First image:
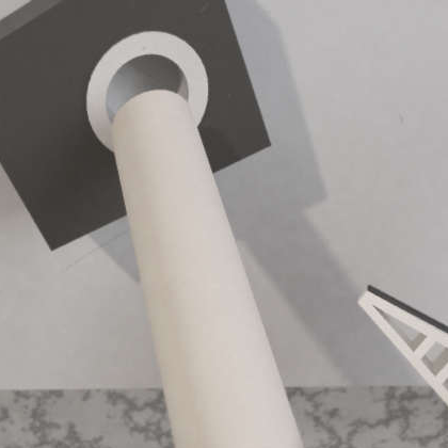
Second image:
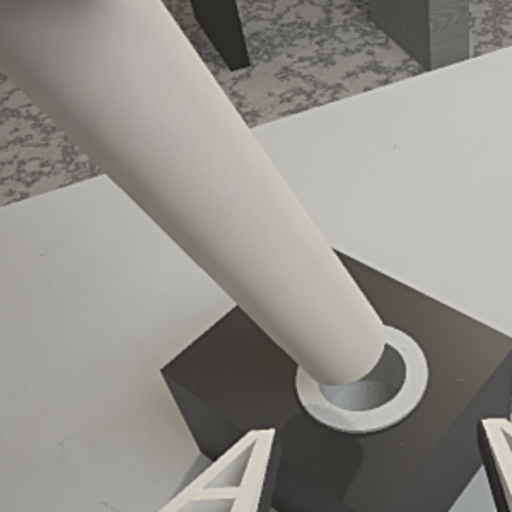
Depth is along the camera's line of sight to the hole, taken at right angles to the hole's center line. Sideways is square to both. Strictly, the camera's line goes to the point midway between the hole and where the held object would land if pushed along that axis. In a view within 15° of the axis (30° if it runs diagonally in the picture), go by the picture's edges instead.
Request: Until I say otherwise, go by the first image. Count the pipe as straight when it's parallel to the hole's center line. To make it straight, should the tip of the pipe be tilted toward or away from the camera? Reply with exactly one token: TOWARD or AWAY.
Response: AWAY

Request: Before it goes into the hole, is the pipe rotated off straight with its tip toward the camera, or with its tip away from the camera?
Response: It's rotated with its tip toward the camera.

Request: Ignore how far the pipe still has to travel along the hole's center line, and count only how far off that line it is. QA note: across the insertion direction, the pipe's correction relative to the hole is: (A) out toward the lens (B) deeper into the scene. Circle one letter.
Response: A

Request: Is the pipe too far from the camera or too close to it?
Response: Too far from the camera, by 4 mm.

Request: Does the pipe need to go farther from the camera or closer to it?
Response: Closer to the camera, by 4 mm.

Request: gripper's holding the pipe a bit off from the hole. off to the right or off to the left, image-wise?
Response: to the left
